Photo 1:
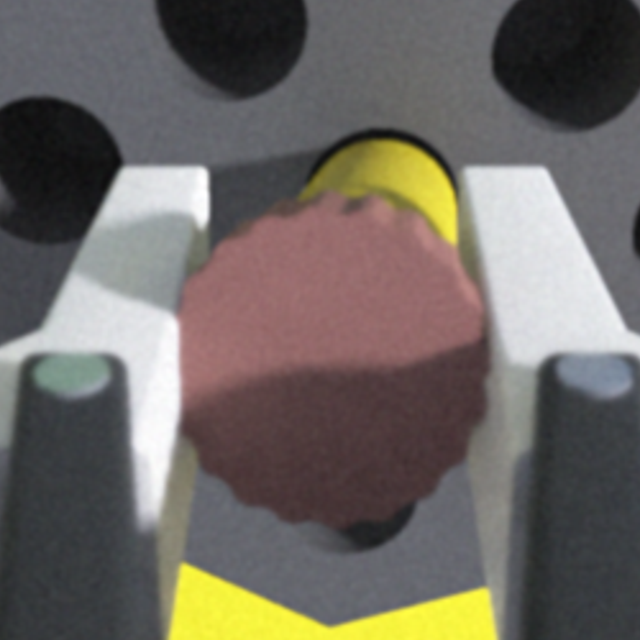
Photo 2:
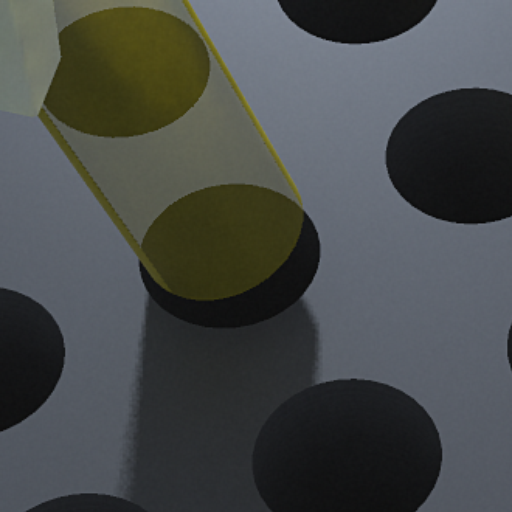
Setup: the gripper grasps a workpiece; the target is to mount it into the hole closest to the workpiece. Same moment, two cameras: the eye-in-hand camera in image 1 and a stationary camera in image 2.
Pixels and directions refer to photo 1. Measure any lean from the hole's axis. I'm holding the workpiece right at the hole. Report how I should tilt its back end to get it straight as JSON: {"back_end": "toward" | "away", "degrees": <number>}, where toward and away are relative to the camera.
{"back_end": "away", "degrees": 12.7}
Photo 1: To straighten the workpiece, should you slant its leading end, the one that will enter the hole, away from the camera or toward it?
toward
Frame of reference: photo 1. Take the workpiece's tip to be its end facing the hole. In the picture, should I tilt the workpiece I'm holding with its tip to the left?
Yes
